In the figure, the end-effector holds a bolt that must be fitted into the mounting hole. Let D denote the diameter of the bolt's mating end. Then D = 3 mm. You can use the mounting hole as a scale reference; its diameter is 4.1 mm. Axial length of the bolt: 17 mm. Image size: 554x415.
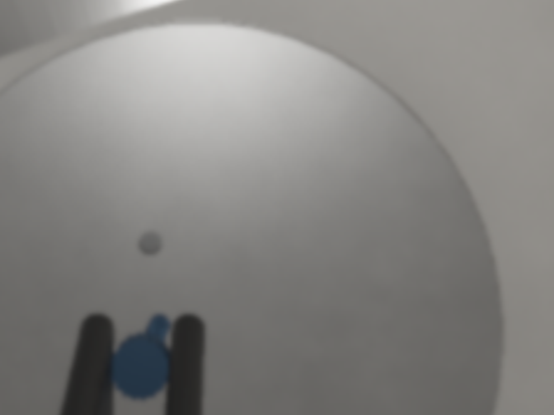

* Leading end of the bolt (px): (159, 324)
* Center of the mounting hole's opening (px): (150, 243)
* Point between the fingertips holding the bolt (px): (142, 368)
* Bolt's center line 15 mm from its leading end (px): (141, 365)
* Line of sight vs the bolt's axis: 19°
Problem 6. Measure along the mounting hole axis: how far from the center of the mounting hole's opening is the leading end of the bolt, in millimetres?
Can't tell exactly from nearly end-on: probably 33 to 53 mm. A look from the side would settle it.
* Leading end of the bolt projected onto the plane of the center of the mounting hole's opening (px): (172, 249)
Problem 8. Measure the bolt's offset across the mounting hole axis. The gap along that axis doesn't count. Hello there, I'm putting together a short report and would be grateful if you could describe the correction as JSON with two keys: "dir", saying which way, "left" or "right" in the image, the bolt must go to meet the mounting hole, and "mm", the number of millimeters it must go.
{"dir": "left", "mm": 3.9}
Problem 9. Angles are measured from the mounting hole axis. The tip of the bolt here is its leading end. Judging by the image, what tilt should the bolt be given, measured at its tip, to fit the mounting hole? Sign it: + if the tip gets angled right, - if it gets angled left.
-5°
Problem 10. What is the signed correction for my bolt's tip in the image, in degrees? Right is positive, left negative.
-5°
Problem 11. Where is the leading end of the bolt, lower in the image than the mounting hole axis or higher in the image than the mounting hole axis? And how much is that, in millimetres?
Lower, 1.1 mm
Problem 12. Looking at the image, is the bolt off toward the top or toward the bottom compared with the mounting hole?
It's off toward the bottom of the image.
